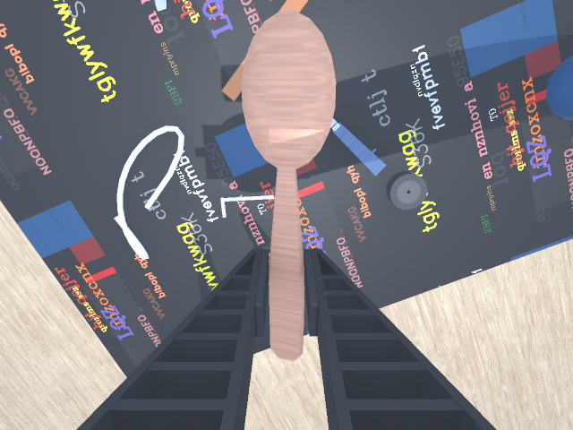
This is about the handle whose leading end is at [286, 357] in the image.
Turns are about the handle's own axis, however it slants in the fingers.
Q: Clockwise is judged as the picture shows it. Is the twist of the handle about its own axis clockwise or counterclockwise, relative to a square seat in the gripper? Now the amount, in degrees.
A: Clockwise, 19°
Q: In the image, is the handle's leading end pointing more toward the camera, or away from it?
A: Away
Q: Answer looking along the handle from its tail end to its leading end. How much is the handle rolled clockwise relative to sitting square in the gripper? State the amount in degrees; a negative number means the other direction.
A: 19
